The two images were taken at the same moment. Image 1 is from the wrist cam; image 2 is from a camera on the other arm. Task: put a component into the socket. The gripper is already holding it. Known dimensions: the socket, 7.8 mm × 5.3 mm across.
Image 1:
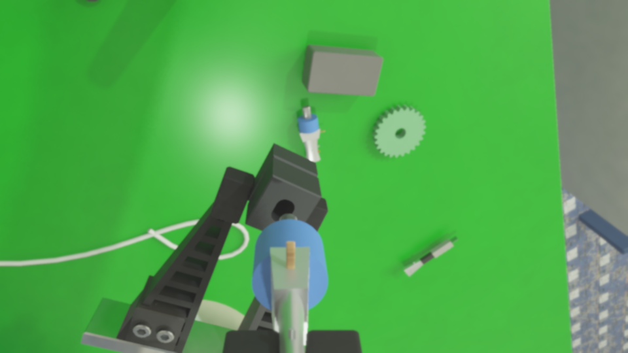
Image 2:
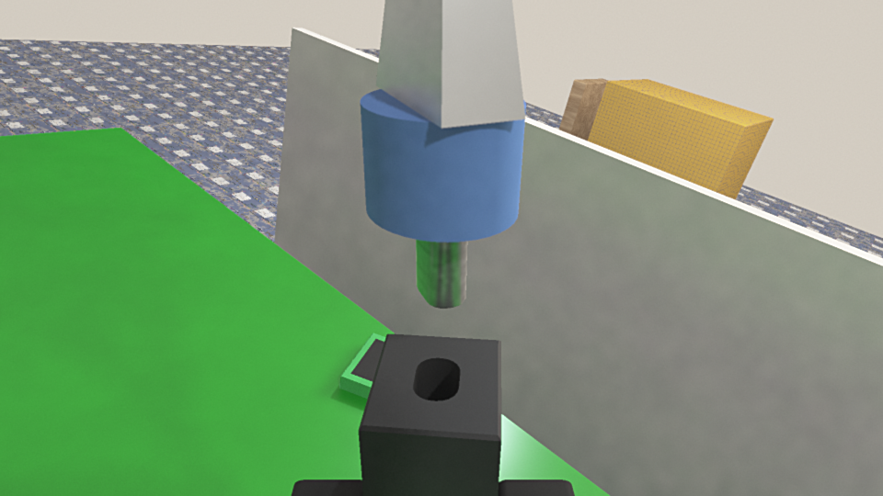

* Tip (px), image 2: (440, 292)

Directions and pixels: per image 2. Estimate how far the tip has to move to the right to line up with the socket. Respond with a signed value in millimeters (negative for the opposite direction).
-0.3

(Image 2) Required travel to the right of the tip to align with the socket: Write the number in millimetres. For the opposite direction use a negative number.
-0.3
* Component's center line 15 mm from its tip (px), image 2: (441, 165)
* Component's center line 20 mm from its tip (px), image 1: (289, 278)
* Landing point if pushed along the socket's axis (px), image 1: (287, 204)
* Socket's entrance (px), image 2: (437, 378)
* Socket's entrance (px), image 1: (282, 211)
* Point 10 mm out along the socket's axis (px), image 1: (283, 232)
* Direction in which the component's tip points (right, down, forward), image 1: [-0.06, -0.46, 0.89]
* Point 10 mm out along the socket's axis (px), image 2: (437, 305)

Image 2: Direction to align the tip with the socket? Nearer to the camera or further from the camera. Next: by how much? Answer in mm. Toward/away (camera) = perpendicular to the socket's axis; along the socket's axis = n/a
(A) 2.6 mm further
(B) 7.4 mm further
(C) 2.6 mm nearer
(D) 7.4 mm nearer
C

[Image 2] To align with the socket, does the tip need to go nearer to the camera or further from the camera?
Nearer

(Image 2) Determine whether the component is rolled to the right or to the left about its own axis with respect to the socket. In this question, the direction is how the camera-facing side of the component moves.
Right

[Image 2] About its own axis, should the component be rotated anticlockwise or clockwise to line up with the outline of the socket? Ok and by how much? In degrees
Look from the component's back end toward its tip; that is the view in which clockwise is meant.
Clockwise, 27 degrees
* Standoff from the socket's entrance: 10.1 mm
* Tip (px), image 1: (288, 224)
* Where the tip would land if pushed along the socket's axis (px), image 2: (440, 364)

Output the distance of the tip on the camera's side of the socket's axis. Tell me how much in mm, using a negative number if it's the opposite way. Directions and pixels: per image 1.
2.3

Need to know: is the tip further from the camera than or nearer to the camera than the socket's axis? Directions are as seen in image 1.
Nearer
